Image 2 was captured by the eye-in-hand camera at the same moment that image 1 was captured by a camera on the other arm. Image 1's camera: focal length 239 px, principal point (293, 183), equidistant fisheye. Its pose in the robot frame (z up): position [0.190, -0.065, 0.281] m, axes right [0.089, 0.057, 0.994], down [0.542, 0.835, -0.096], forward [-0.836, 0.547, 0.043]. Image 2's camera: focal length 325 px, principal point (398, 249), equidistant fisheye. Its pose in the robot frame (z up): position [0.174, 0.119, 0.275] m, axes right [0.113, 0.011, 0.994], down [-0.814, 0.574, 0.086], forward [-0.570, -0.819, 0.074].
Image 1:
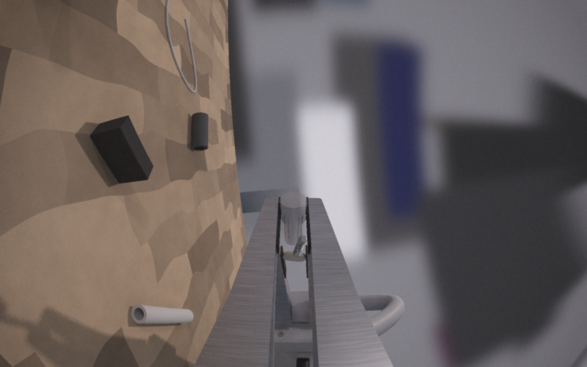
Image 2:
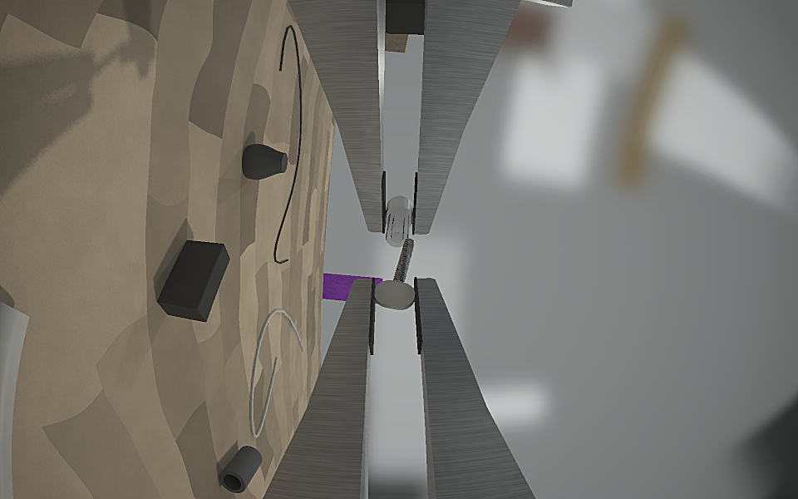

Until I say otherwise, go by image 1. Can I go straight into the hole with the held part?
Not yet. Swing the held part's rear end 11° right and 17° to the near side, pivoting on its tip. Shift the held part 4.7 mm left and 1.1 mm to the near side. Then guide it straight in.
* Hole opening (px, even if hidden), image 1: (293, 238)
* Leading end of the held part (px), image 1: (303, 238)
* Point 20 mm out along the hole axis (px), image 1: (293, 264)
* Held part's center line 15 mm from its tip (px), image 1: (297, 250)
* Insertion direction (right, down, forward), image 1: [0.00, -0.84, -0.54]
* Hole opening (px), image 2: (397, 237)
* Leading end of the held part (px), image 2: (409, 241)
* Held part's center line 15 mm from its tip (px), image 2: (400, 274)
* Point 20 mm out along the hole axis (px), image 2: (393, 271)
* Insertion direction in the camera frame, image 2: [0.05, -0.57, 0.82]
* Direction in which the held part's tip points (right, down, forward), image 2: [0.23, -0.76, 0.60]
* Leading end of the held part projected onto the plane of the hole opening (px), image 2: (409, 240)
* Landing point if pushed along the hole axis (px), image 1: (303, 237)
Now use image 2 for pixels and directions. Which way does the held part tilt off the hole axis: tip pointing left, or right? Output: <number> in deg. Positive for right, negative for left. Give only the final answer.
10
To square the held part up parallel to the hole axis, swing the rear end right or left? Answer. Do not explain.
Right
